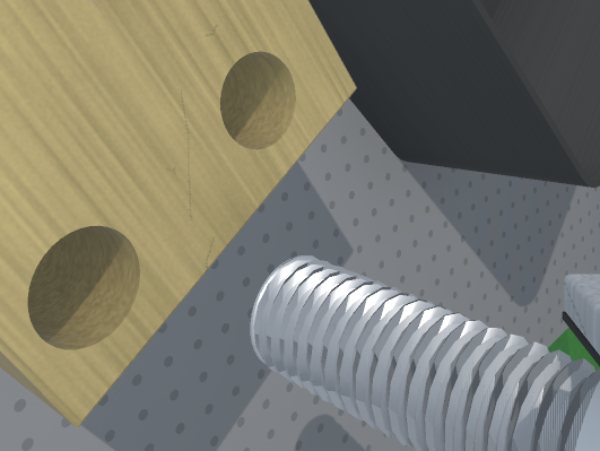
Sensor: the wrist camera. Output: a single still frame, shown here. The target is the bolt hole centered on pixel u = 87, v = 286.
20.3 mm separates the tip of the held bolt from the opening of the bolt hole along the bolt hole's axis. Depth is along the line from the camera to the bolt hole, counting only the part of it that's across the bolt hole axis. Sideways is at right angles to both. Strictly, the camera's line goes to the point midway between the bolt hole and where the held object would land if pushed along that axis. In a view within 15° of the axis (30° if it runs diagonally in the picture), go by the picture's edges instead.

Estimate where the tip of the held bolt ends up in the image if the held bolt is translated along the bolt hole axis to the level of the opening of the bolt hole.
(221, 284)
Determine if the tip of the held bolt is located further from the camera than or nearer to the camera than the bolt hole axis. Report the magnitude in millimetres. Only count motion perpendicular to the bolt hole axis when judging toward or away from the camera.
further, 27.4 mm
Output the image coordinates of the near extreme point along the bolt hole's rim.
(36, 267)
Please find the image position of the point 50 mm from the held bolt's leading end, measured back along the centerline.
(550, 431)
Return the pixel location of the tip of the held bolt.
(290, 310)
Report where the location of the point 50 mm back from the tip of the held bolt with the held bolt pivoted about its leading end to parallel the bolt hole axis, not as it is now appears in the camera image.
(550, 408)
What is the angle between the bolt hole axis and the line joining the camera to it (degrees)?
31.4°
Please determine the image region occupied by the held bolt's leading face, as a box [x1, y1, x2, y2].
[250, 258, 327, 363]
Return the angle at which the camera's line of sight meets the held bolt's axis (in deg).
47.1°
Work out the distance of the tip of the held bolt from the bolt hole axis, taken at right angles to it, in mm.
28.9 mm
